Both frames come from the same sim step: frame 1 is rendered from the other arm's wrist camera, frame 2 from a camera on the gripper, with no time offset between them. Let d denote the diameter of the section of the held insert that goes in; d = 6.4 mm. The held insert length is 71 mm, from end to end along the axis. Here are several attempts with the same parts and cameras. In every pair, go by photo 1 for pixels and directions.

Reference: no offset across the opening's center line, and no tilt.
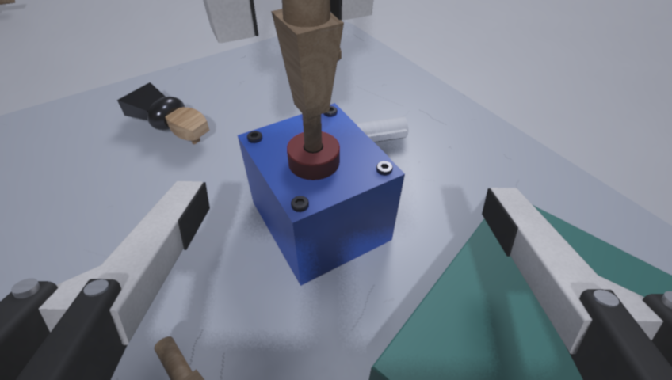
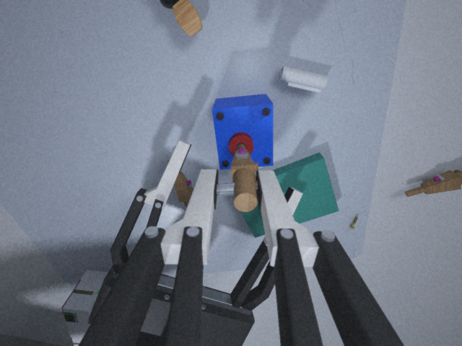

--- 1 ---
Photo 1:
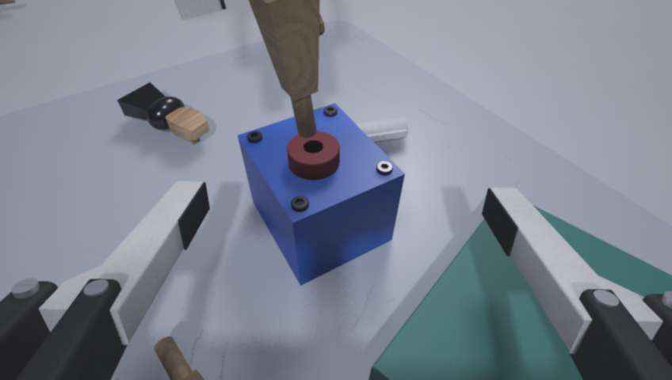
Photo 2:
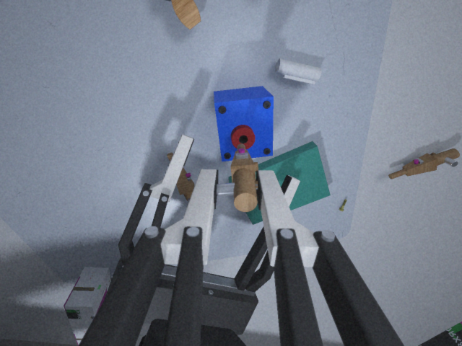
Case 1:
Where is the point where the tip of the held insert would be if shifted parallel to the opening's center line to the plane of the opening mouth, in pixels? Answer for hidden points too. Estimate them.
(308, 153)

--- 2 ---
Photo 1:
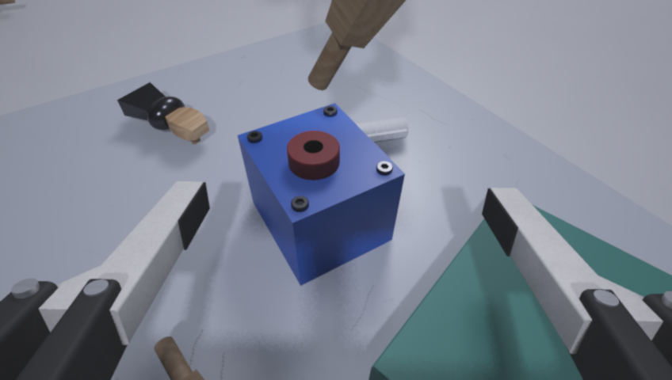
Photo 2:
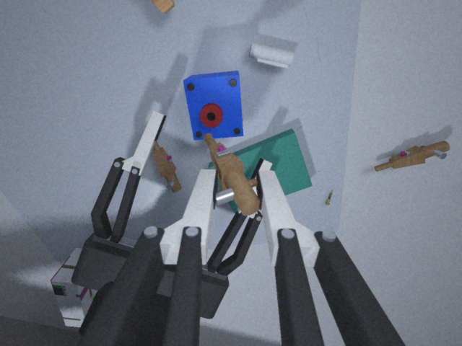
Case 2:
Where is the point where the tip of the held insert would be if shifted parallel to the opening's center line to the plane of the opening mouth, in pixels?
(319, 158)

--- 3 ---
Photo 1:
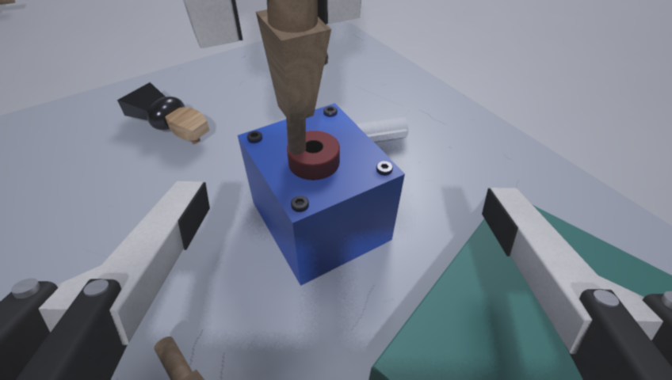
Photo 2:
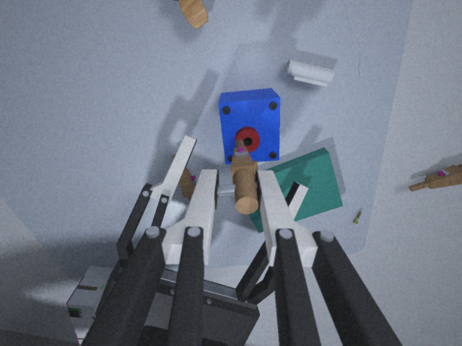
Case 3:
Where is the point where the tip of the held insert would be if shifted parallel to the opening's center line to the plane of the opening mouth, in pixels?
(297, 152)

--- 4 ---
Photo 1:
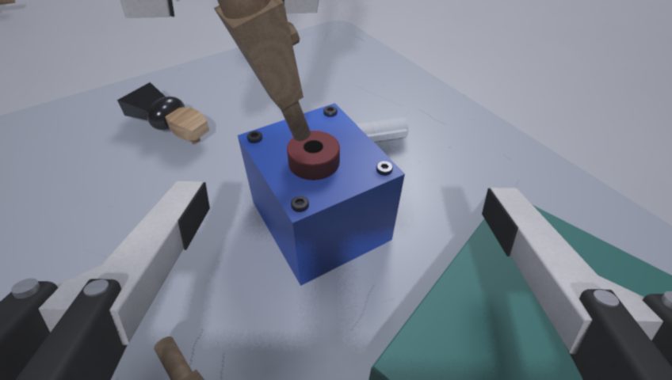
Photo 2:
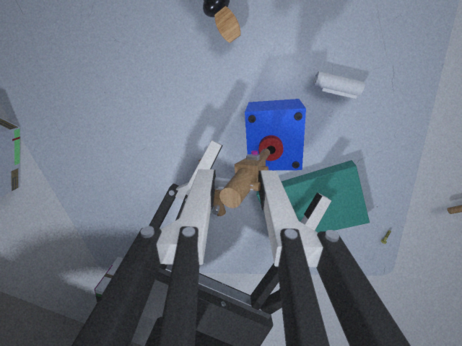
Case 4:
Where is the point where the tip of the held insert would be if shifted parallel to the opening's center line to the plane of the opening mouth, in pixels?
(303, 148)

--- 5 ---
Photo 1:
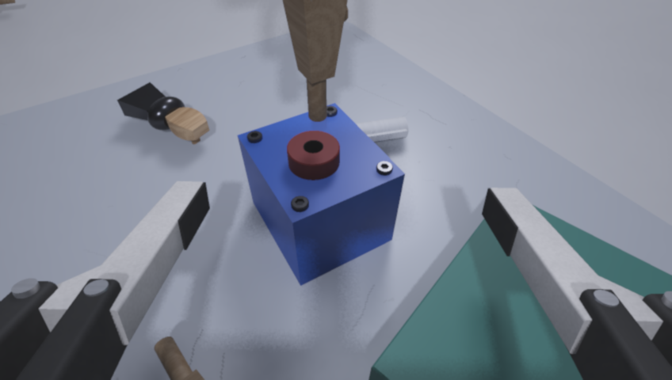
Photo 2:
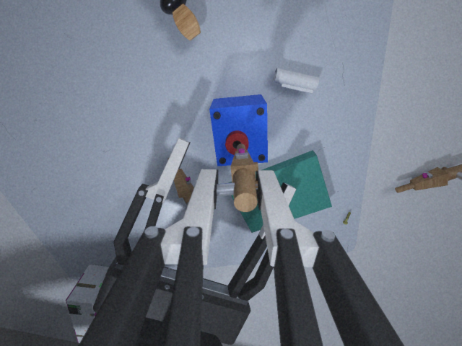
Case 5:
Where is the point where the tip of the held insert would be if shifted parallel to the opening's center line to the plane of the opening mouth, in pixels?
(318, 140)
